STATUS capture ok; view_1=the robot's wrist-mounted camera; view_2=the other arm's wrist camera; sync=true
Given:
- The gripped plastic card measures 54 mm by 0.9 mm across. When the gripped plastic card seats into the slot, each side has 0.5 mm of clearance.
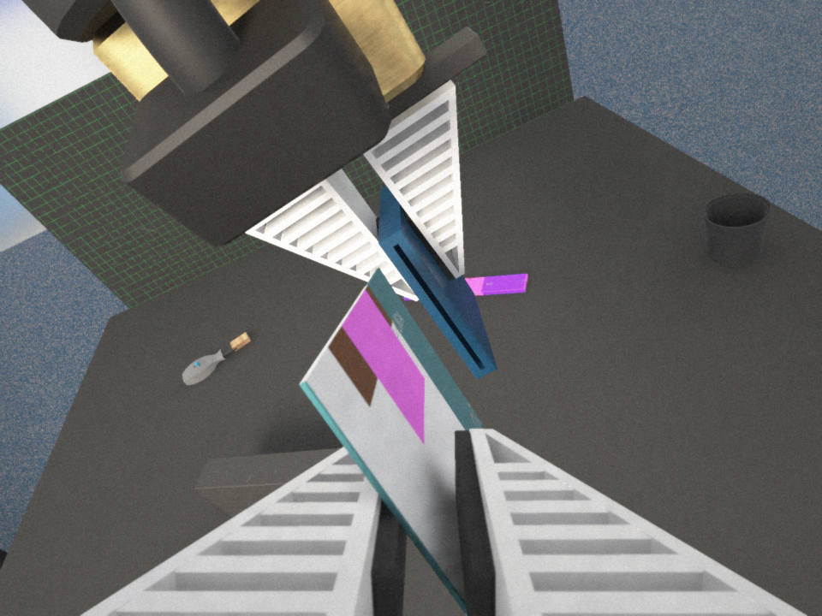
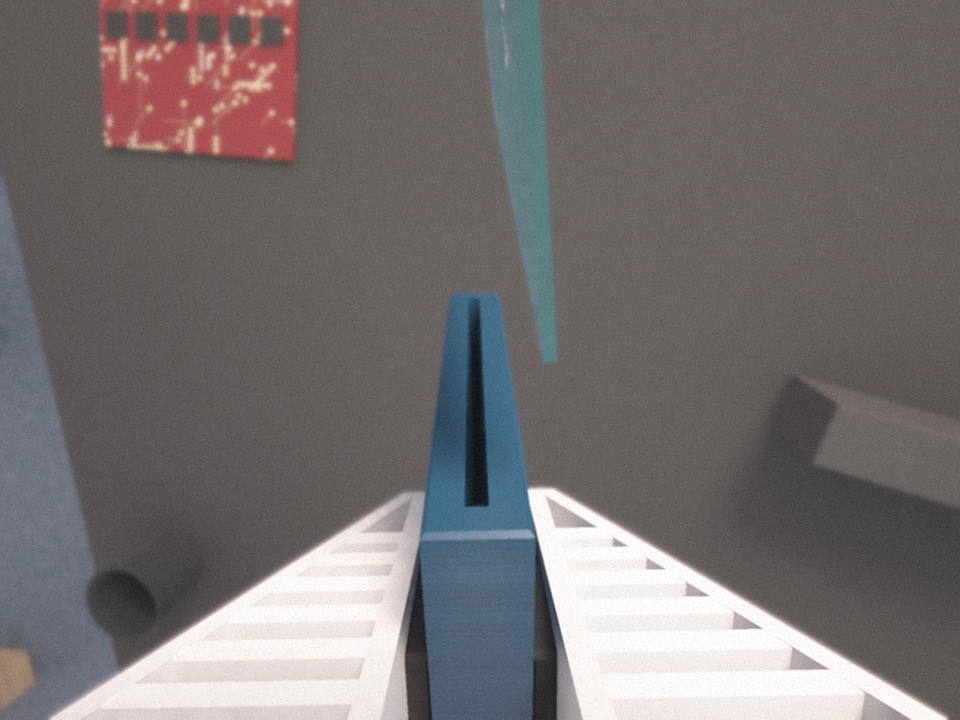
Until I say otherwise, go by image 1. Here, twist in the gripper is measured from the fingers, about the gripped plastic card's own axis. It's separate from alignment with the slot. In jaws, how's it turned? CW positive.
-30.9°

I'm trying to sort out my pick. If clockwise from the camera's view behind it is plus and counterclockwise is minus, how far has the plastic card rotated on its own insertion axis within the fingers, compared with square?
-30.9°

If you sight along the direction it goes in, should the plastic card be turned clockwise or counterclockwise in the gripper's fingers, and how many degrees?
Clockwise, 30.9 degrees

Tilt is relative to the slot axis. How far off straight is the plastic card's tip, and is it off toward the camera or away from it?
18.0°, away from the camera

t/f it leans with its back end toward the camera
true

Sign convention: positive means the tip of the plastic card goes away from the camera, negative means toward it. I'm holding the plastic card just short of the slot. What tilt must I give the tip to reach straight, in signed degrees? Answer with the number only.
-18.0

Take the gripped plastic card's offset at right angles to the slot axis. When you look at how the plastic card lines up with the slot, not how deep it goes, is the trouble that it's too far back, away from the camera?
No

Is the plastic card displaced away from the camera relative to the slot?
No

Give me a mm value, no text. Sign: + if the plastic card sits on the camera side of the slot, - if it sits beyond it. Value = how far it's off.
1.0

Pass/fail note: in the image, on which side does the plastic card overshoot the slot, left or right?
Left

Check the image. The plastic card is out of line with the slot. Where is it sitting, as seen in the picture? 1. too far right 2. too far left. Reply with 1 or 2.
2
